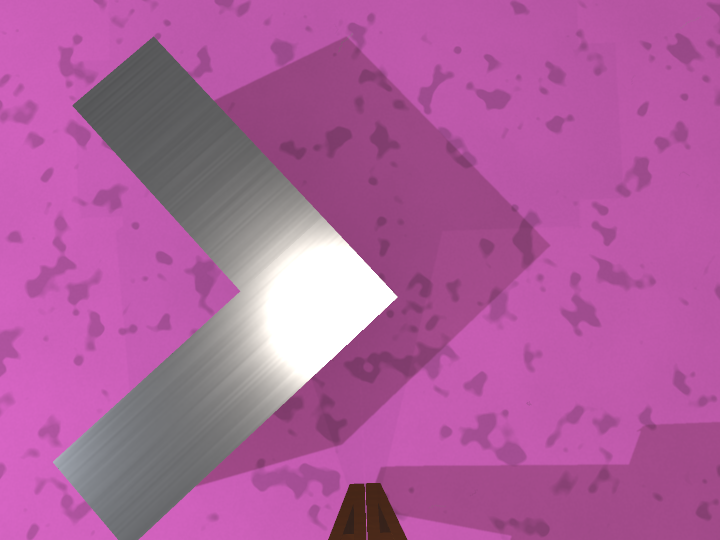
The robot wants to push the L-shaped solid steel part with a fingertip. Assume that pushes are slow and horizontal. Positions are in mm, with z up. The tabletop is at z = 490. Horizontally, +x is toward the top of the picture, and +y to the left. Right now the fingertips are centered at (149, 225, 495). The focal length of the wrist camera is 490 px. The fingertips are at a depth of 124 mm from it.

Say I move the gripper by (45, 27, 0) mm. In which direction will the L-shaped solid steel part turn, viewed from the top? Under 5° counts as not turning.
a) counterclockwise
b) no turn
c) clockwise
b
